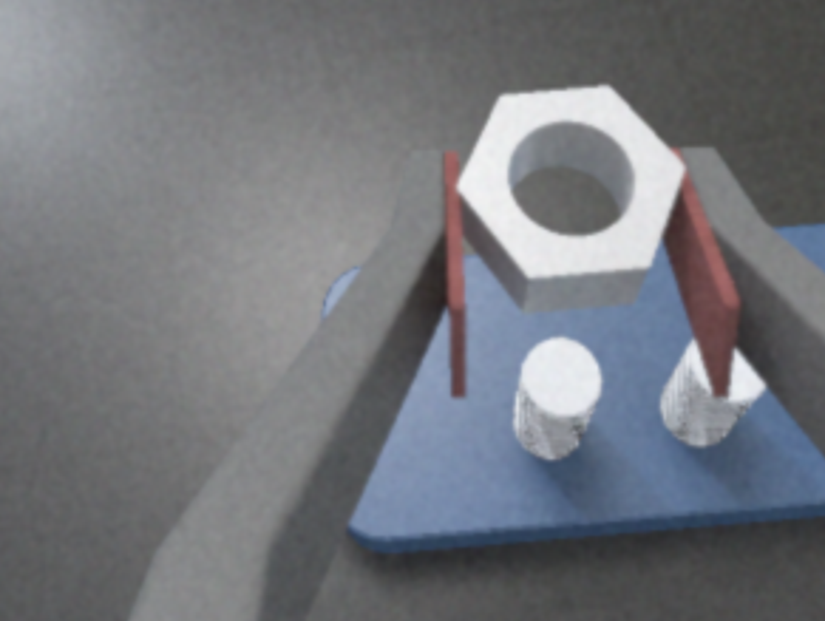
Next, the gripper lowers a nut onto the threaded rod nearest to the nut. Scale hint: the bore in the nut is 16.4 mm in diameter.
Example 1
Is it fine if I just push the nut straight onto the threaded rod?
Not yet. Shift the nut 6.0 mm to the right and 2.3 mm away from the viewer. Then slide it straight on.
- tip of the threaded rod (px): x=561, y=376
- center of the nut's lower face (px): x=562, y=219
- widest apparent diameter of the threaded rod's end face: 77 px
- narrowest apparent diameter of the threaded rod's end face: 71 px
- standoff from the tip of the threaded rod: 78.1 mm
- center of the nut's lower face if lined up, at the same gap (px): x=608, y=216
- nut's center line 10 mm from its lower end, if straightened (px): x=568, y=188
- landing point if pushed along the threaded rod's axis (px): x=529, y=378
